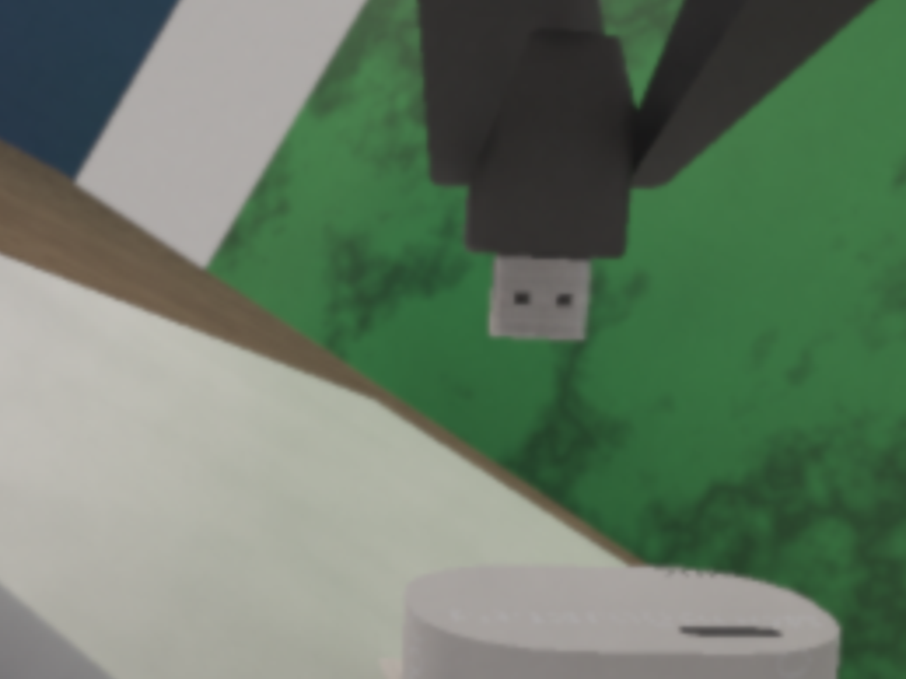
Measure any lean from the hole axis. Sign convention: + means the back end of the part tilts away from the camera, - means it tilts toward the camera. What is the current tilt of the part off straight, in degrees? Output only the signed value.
+3

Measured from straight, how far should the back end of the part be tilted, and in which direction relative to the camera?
3°, toward the camera

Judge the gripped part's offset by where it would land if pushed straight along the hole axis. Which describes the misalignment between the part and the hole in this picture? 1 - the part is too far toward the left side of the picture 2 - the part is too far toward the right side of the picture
1

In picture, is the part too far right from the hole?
No

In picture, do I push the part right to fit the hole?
Yes
